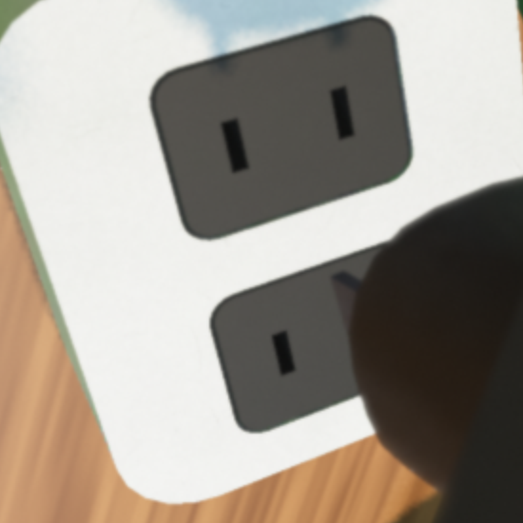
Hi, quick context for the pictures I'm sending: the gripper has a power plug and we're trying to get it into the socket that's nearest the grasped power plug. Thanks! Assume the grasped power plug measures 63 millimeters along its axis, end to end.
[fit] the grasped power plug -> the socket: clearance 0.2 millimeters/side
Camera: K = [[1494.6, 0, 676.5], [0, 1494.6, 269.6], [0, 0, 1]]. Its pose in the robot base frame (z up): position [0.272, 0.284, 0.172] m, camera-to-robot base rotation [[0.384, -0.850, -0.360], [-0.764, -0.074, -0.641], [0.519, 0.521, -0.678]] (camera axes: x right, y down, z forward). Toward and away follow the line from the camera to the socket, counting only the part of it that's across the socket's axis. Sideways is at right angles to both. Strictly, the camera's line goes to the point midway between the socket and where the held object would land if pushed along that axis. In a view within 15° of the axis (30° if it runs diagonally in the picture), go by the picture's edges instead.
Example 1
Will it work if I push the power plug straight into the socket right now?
Not yet. Tilt the power plug's tail end 12 degrees left and 12 degrees away from the camera, pivoting on its tip. Then guide it straight in.

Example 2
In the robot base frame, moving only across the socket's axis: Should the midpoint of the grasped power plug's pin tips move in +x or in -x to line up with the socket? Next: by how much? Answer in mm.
0.0 mm

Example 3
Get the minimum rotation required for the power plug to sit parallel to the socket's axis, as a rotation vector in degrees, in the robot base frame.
[1, -17, 0]

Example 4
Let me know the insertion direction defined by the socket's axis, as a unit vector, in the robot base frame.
[0.00, 0.00, -1.00]

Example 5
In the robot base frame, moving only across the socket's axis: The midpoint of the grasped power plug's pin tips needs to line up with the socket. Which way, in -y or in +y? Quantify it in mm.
0.1 mm +y

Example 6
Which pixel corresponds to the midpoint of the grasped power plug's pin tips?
(401, 276)

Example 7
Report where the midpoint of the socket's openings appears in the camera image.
(289, 129)

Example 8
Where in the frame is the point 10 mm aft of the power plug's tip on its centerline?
(450, 303)

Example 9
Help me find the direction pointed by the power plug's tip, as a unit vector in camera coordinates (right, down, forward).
[-0.60, -0.25, 0.76]

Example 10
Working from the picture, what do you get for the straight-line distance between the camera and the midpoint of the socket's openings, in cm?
17.6 cm

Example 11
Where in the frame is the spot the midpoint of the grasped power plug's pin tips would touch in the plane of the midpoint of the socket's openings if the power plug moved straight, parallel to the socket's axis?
(290, 129)
